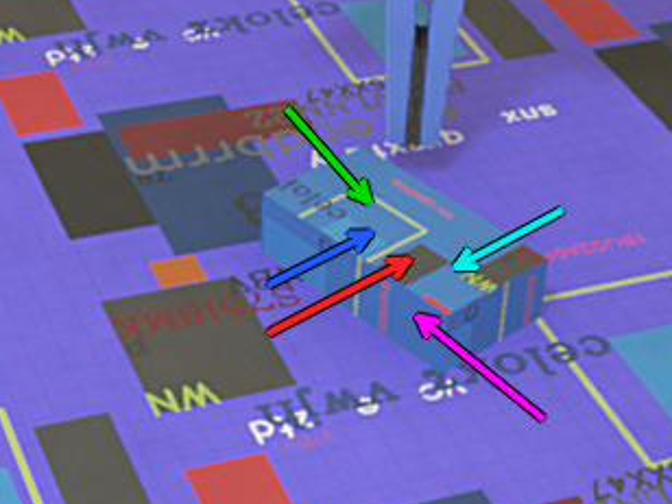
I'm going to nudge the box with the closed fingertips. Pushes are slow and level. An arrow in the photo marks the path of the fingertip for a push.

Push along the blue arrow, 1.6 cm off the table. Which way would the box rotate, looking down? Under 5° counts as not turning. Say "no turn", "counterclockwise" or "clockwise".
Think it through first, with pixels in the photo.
The push goes from [269, 284] to [369, 233].
In the photo, it goes mostly right.
The center of mass is at [400, 254]. Projected to the push's height, it's at [401, 243].
The push's line passes above the center of mass.
Pushing right, above the center of mass, turns it clockwise.
Answer: clockwise
